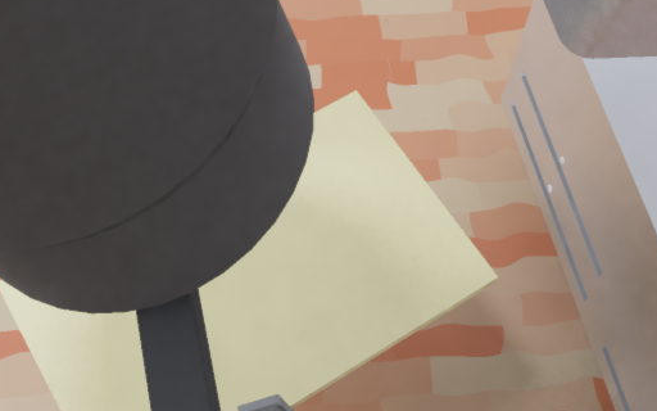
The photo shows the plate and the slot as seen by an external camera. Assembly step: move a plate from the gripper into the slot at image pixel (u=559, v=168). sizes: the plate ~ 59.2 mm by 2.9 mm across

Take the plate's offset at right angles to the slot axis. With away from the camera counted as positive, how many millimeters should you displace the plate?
11.0 mm

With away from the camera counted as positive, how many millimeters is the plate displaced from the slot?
-11.0 mm

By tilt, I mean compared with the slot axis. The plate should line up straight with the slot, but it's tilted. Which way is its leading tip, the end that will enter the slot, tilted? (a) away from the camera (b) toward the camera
a

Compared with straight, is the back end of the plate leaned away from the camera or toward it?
Toward the camera

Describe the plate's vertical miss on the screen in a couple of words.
Too far up

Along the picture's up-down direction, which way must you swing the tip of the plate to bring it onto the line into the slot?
Downward

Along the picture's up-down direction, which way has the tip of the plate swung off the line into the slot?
Upward
